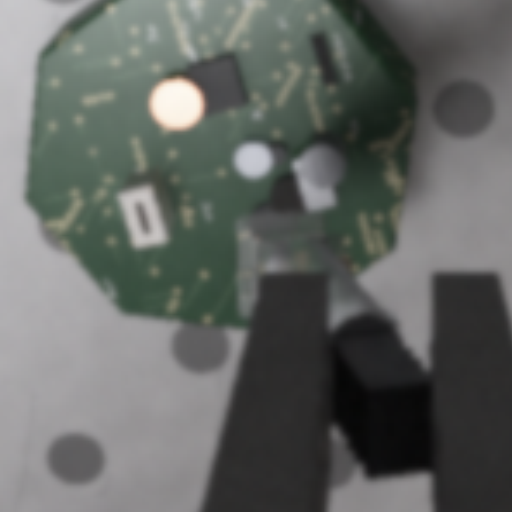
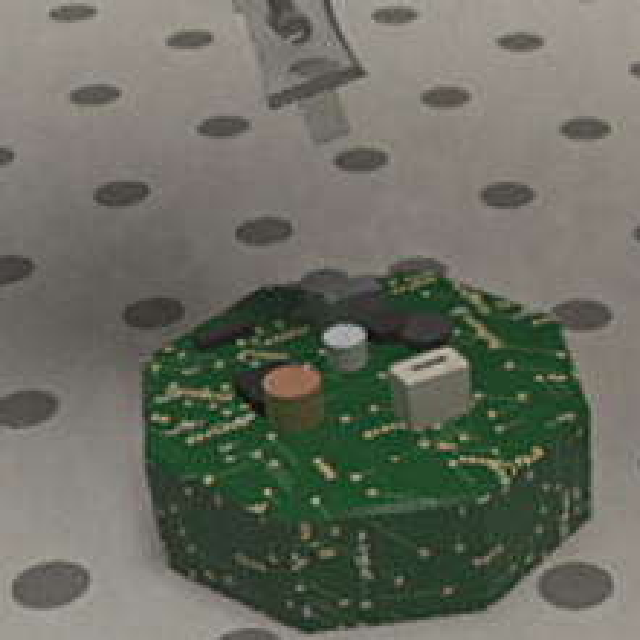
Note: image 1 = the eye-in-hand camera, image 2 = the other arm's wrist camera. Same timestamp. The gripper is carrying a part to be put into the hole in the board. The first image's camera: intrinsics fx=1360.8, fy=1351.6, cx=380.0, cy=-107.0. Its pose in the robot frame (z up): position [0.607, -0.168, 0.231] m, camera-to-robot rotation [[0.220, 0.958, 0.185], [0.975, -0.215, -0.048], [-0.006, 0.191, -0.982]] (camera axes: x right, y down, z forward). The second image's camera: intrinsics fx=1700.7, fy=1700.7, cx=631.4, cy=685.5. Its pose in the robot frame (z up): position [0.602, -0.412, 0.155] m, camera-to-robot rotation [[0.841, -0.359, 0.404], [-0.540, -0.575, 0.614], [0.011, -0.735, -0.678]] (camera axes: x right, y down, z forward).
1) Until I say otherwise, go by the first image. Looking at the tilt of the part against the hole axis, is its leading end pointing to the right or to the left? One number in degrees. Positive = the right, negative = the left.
-10
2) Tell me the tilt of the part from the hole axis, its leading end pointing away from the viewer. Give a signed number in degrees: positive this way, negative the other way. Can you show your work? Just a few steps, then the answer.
Leading end at [272, 250]
50 mm back along its center line: [352, 361]
If it were straight, that would be at [232, 463]
The difference has a component of 115.9 px toward the viewer
At about 8.58 px/mm, that's 115.9 / 8.58 = 13.5 mm
Its rear end leans asin(13.5 / 50) = 16° that way, so its leading end points away from the viewer
Answer: 16
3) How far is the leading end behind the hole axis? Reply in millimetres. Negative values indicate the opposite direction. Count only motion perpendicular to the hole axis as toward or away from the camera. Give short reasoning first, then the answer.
The first image: leading end at [272, 250], hole at [142, 218]
The second image: leading end at [332, 138], hole at [428, 363]
Let g be the gap along the axis, d the offset away from the first image's camera, and s the offset to the right in the first image
s ≈ 20.0 mm
In the first image it looks -2.3 mm out along the axis: 0.44 g + 0.89 d - 0.09 s = -2.3
In the second image it looks 31.0 mm out along the axis: 0.85 g - 0.04 d + 0.53 s = 31.0
Solving: g = 23.4 mm, d = -12.1 mm
Answer: -12.1
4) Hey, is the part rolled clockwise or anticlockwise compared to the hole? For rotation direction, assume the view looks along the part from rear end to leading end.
Clockwise
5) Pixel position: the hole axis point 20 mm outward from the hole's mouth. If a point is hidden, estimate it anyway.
[118, 276]
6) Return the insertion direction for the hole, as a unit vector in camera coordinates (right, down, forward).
[0.01, -0.19, 0.98]
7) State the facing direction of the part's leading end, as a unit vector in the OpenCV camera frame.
[-0.25, 0.02, 0.97]
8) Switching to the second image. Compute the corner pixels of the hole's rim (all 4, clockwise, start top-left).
[408, 367], [444, 355], [449, 359], [413, 372]
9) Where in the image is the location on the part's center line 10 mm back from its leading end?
[305, 65]
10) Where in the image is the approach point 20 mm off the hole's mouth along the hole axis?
[418, 230]
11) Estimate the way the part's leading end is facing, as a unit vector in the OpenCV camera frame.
[0.27, 0.81, 0.52]
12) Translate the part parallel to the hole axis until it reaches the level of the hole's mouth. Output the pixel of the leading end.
[350, 291]
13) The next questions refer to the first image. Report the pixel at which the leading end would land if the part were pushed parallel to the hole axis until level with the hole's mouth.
[285, 184]
